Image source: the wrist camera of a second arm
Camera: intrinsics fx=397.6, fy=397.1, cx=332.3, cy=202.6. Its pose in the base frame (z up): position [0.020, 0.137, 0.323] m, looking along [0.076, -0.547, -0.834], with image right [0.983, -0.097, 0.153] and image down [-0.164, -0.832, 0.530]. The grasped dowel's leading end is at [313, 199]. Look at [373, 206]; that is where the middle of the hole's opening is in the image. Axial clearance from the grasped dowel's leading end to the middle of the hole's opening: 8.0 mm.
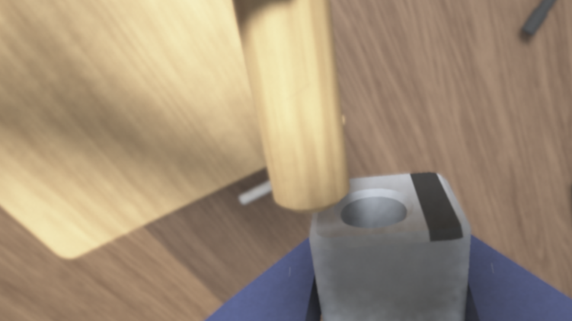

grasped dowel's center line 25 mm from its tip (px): [288, 46]
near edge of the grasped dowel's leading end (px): [312, 213]
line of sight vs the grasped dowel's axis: 62°
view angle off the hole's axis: 61°
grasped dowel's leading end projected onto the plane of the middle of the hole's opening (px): [318, 237]
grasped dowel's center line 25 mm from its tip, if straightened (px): [289, 46]
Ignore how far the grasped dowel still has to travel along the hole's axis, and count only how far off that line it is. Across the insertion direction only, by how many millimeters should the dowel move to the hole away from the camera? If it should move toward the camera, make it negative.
+9.3 mm
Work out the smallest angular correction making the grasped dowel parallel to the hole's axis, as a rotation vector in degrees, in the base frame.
[0, 0, 0]
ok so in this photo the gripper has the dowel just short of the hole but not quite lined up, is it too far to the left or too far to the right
too far to the left
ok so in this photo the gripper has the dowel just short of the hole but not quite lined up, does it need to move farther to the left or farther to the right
farther to the right
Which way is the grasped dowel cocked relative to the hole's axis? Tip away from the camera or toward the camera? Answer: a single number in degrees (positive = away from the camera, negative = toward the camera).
0
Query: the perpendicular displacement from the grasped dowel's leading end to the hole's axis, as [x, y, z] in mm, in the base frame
[12.0, -0.7, -7.9]
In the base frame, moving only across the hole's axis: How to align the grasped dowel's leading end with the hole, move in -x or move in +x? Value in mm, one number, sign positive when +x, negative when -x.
12.0
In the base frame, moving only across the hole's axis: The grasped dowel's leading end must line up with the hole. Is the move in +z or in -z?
-z
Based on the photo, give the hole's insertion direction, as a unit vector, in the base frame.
[0.00, -1.00, 0.09]
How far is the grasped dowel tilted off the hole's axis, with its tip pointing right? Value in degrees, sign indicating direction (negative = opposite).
0
